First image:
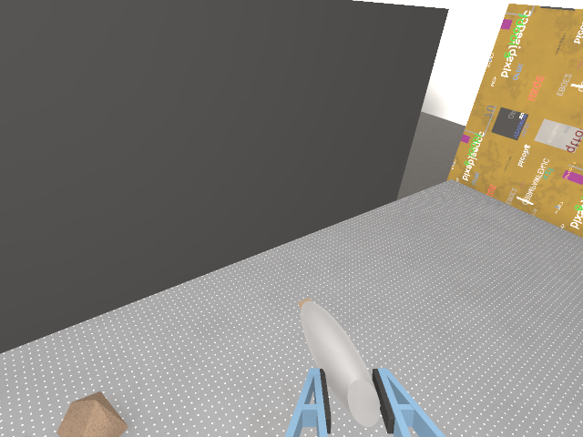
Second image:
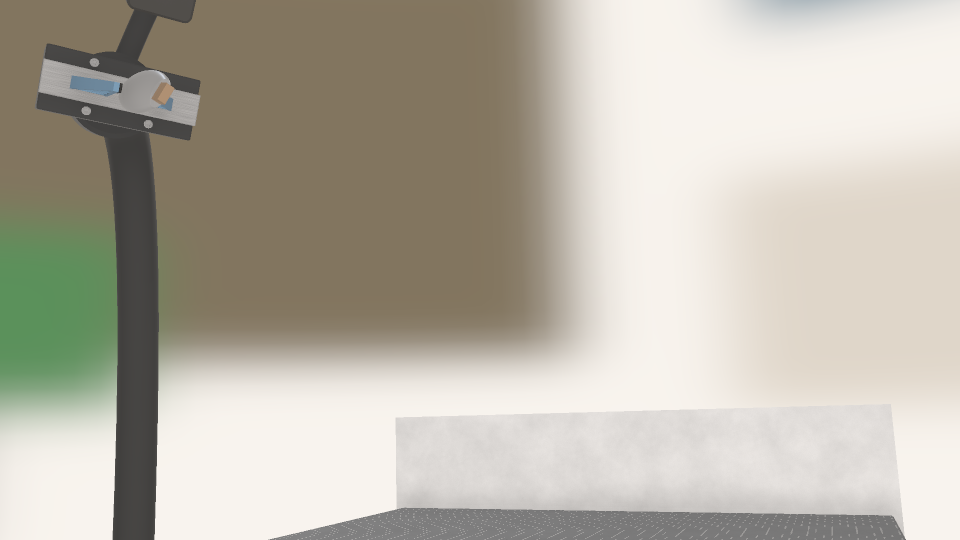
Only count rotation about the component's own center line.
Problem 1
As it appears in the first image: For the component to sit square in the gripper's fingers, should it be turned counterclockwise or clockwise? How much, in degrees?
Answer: clockwise, 21°
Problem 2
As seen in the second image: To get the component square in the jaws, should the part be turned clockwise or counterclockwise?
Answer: counterclockwise
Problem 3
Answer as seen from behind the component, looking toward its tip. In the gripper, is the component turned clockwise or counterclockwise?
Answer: counterclockwise
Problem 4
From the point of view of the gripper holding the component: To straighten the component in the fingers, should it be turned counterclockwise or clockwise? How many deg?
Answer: clockwise, 21°
